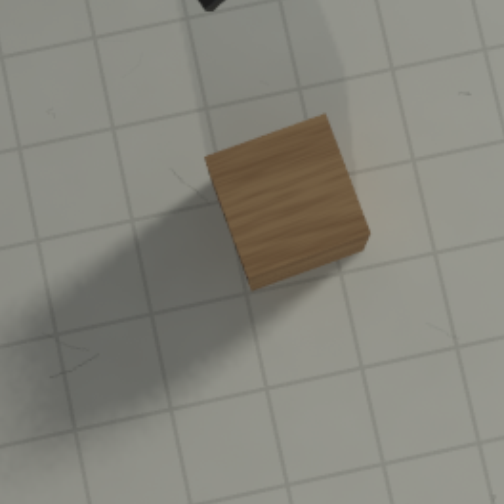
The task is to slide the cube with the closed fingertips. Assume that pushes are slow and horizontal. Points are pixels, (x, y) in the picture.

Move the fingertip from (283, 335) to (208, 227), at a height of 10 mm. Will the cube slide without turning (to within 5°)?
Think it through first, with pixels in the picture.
In the picture, it goes mostly up.
The center of mass is at (287, 205). Projected to the push's height, it's at (287, 211).
The push's line passes left of the center of mass.
Pushing up, left of the center of mass, turns it clockwise.
Answer: No
